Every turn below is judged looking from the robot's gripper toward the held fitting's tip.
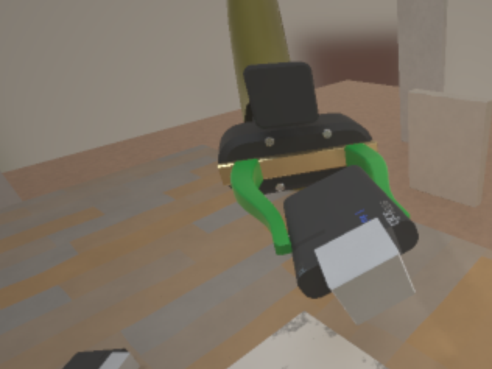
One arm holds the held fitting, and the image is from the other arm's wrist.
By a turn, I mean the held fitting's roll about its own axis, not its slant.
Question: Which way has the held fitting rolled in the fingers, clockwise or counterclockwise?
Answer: Clockwise

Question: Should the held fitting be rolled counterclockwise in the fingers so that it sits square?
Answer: Yes

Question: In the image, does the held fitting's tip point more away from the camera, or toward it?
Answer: Toward
